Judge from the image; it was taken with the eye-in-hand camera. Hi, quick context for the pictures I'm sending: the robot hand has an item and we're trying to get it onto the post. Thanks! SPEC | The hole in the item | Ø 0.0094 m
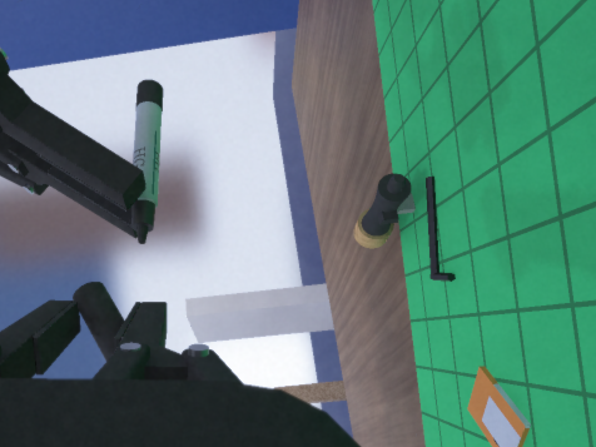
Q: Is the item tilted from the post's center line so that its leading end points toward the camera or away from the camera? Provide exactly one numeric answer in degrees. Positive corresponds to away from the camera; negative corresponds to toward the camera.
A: 17

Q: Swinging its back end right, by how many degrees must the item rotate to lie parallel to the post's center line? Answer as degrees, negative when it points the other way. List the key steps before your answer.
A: Leading end at (88, 292)
10 mm back along its center line: (101, 314)
If it were straight, that would be at (85, 320)
The difference has a component of 14.9 px right
At about 3.07 px/mm, that's 14.9 / 3.07 = 4.9 mm
Its back end leans asin(4.9 / 10) = 29° that way, so its leading end points left
=> -29

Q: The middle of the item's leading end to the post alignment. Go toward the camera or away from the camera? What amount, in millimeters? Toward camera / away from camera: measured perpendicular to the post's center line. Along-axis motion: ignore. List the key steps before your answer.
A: Leading end at (88, 292), post at (141, 242)
Gap along the axis ≈ 14.6 mm
Pushed straight on, it lands at (91, 253)
Its miss has a component of 15.5 px away from the camera
Scale that way ≈ 1.23 px/mm
Offset = 15.5 / 1.23 = 12.6 mm
=> toward, 12.6 mm

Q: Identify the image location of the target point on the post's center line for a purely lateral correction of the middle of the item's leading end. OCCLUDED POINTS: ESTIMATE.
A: (139, 283)

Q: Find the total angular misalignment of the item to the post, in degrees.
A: 33 degrees
